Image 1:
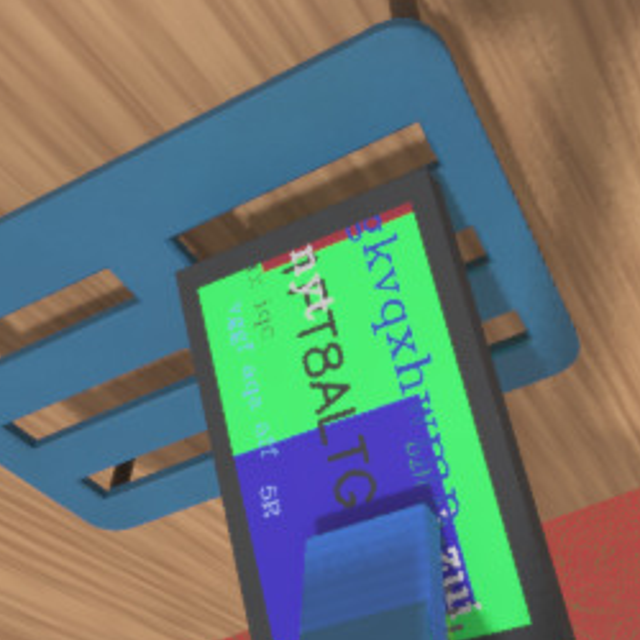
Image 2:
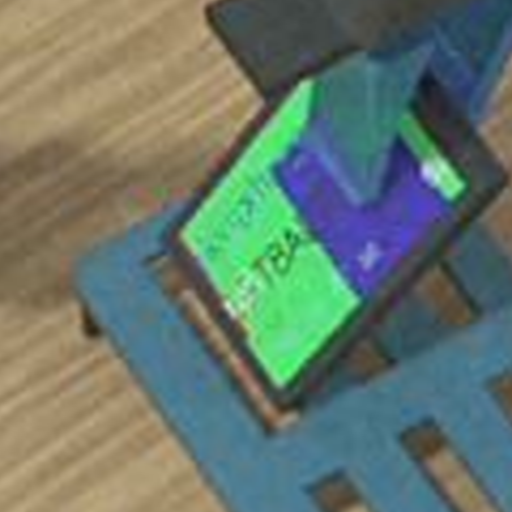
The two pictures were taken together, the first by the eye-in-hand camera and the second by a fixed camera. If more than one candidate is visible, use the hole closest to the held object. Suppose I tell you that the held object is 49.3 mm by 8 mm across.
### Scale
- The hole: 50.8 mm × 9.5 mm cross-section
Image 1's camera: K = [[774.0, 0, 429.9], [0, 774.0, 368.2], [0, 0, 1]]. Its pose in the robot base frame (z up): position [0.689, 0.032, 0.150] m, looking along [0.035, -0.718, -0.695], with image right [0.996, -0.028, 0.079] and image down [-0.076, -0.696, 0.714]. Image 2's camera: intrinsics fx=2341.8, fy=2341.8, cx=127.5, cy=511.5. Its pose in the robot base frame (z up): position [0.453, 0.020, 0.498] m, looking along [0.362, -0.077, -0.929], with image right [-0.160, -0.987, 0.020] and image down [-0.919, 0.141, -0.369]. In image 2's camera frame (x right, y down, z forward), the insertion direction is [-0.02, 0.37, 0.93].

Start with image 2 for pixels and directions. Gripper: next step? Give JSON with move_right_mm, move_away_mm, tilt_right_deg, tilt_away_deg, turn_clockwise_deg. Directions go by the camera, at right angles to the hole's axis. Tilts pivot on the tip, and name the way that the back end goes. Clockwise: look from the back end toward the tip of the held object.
{"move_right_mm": -0.6, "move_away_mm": -0.7, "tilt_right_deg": -26, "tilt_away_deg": -21, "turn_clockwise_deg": 0}
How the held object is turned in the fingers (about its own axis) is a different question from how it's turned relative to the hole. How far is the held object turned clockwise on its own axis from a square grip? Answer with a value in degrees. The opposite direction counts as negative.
1
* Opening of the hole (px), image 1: (302, 206)
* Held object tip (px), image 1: (304, 227)
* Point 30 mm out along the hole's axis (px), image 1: (294, 317)
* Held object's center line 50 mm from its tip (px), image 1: (374, 507)
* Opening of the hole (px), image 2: (223, 337)
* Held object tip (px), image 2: (228, 323)
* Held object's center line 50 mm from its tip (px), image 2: (354, 176)
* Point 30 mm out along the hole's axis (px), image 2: (231, 274)
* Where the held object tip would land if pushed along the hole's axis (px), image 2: (226, 334)
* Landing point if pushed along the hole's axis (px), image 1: (305, 209)
